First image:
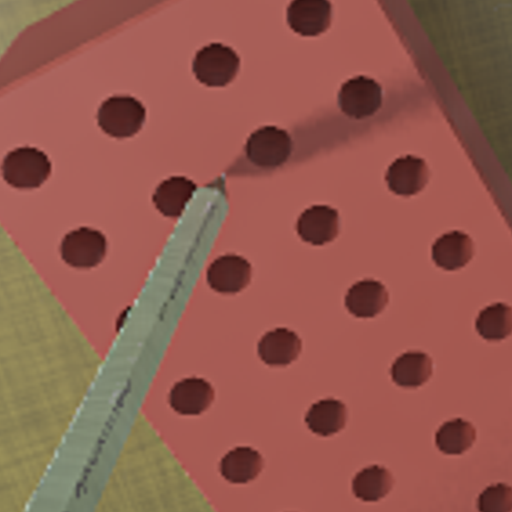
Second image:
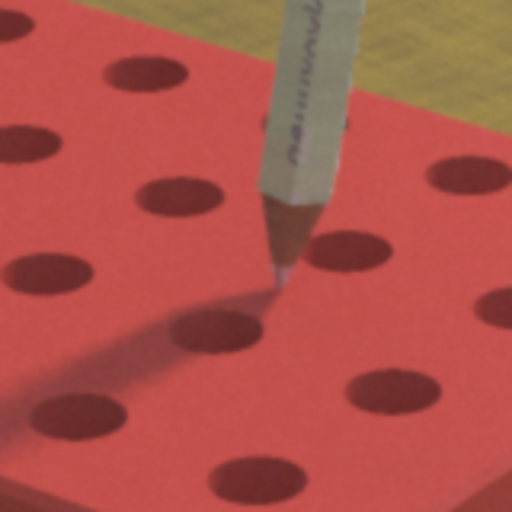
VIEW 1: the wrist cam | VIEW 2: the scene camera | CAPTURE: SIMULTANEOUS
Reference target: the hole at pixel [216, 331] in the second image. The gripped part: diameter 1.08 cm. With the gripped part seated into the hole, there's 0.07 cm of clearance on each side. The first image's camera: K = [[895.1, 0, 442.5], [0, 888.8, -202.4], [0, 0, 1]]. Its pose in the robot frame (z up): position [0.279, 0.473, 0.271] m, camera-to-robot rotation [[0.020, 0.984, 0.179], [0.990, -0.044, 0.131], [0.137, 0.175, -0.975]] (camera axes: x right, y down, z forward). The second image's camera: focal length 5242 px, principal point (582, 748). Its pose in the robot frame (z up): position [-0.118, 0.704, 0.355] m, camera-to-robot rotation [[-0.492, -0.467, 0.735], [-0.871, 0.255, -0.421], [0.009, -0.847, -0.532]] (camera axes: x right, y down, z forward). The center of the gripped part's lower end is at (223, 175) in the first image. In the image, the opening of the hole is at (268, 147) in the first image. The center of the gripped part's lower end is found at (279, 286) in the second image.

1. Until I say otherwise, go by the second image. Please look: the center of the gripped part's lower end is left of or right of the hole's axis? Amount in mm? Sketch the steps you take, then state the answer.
Leading end at (279, 286), hole at (216, 331)
Gap along the axis ≈ 0.2 mm
Pushed straight in, it lands at (279, 288)
Its miss has a component of 64.4 px right
Scale that way ≈ 7.93 px/mm
Offset = 64.4 / 7.93 = 8.1 mm
Answer: 8.1 mm right
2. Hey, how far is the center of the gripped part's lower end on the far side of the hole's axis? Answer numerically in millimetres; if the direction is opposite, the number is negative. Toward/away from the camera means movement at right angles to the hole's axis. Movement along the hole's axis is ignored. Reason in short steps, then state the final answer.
The second image: leading end at (279, 286), hole at (216, 331)
The first image: leading end at (223, 175), hole at (268, 147)
Let g be the gap along the axis, d the offset away from the second image's camera, and s the offset to the right in the second image
s ≈ 8.1 mm
In the second image it looks 5.5 mm out along the axis: 0.89 g + 0.46 d = 5.5
In the first image it looks 7.4 mm out along the axis: 0.52 g + 0.81 d - 0.26 s = 7.4
Solving: g = 0.2 mm, d = 11.6 mm
Answer: 11.6
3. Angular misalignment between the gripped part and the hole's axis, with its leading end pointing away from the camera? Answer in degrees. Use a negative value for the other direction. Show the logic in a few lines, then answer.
If it were straight, the gripped part would be seen about 63° from end-on
It's seen about 64° from end-on
Its rear end leans 64 - 63 = 1° away from the camera, so its leading end points towards the camera
Answer: -1
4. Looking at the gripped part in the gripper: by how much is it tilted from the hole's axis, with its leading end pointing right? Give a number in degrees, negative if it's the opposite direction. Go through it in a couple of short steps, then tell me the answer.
Leading end at (279, 286)
30 mm back along its center line: (314, 72)
If it were straight, that would be at (274, 71)
The difference has a component of 39.8 px right
At about 8.05 px/mm, that's 39.8 / 8.05 = 4.9 mm
Its rear end leans asin(4.9 / 30) = 9° that way, so its leading end points left
Answer: -9
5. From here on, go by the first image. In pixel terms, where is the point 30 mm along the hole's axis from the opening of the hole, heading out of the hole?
(262, 218)
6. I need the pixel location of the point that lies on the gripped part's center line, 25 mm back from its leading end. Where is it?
(195, 231)
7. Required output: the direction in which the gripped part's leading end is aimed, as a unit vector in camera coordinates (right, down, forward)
[0.02, -0.11, 0.99]
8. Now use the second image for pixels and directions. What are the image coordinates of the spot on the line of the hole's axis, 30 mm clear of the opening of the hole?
(209, 113)
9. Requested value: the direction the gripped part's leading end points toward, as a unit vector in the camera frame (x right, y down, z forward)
[-0.17, 0.84, 0.51]
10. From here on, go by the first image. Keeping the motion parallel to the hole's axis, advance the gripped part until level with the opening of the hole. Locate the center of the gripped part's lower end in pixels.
(223, 175)
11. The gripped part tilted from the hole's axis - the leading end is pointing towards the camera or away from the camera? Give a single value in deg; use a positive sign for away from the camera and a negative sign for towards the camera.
2
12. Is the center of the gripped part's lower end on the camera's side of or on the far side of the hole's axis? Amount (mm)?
8.9 mm to the far side
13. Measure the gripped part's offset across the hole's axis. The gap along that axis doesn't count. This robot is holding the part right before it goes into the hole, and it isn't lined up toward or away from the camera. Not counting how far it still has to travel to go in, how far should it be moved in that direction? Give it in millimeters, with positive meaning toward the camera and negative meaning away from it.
+8.9 mm
